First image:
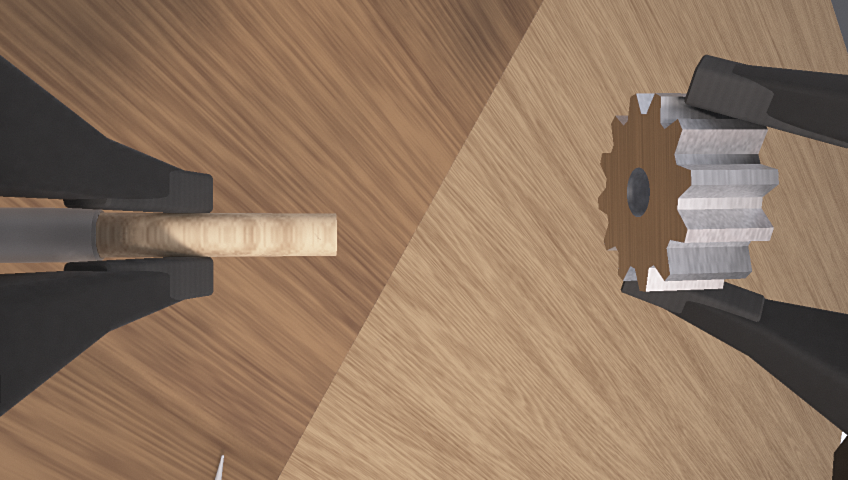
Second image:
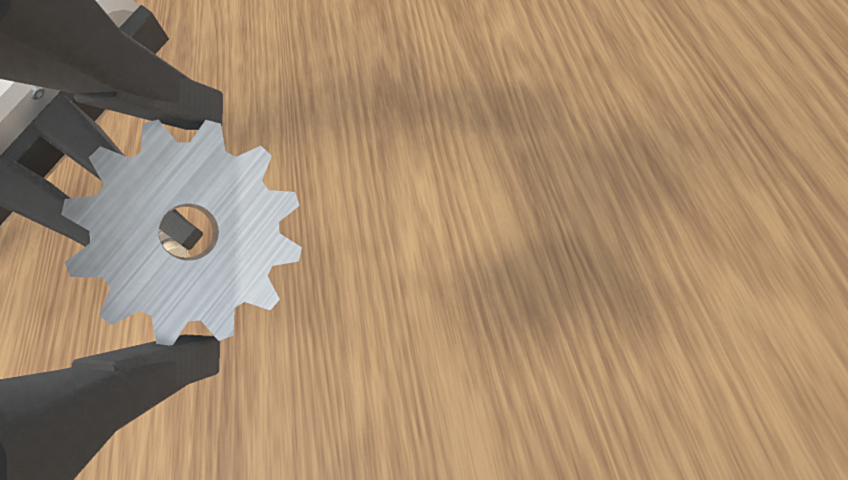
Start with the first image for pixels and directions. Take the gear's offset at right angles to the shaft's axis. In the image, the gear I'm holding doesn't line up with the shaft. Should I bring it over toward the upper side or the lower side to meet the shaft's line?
lower

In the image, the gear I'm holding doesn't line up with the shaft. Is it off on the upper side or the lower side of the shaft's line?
upper

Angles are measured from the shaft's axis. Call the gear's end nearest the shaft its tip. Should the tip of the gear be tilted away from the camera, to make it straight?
No

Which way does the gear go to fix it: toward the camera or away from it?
Away from the camera, 7.6 mm.

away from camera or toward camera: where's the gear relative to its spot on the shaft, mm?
toward camera, 7.6 mm
